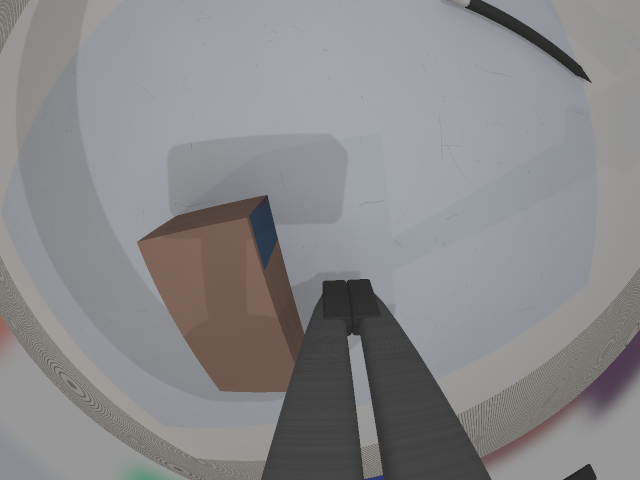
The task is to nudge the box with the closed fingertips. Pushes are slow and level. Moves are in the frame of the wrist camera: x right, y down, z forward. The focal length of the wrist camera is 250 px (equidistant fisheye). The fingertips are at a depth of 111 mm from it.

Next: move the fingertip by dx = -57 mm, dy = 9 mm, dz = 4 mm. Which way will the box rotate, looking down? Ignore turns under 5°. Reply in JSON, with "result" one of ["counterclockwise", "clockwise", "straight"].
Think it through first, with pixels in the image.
The push goes from (346, 288) to (228, 302).
In the image, it goes mostly left.
The center of mass is at (236, 308). Projected to the push's height, it's at (239, 301).
The push's line passes through the center of mass.
Pushing left, through the center of mass, slides it with almost no turn.
Answer: {"result": "straight"}

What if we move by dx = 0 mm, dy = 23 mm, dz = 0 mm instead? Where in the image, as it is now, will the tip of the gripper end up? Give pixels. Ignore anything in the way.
(345, 336)

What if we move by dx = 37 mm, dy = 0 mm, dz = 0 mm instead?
(423, 285)

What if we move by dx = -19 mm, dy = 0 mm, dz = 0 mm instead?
(304, 288)

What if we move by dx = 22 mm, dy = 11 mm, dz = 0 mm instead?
(392, 310)
